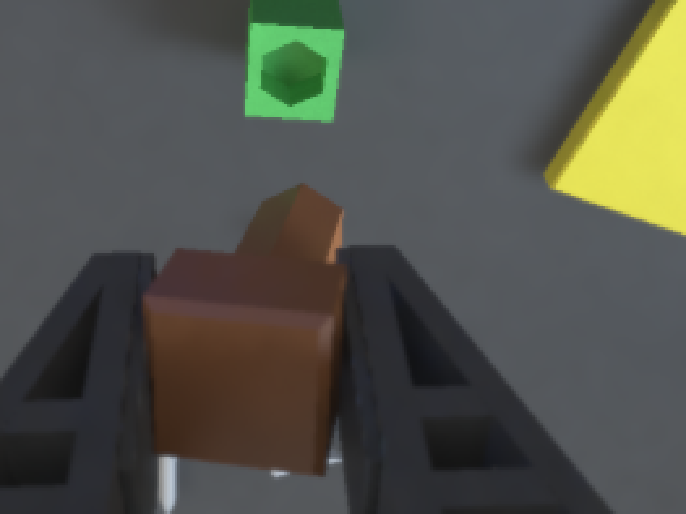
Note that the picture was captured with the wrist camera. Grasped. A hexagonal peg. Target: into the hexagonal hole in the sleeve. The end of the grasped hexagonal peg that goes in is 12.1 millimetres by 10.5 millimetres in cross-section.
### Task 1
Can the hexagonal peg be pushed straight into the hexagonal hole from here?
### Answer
No. Tilt the hexagonal peg's tail end 10° right and 13° away from the camera, pivoting on its tip. Roll it 5° clockwise, as seen from its tail end. Then push it straight in.
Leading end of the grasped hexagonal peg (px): [301, 226]
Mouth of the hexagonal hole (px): [293, 74]
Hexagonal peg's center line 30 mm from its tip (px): [255, 341]
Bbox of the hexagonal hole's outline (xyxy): [260, 41, 326, 105]
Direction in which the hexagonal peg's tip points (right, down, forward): [0.17, -0.34, 0.92]
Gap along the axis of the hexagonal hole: 44.9 mm
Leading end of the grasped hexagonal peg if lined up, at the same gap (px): [304, 225]
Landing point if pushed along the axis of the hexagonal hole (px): [290, 74]
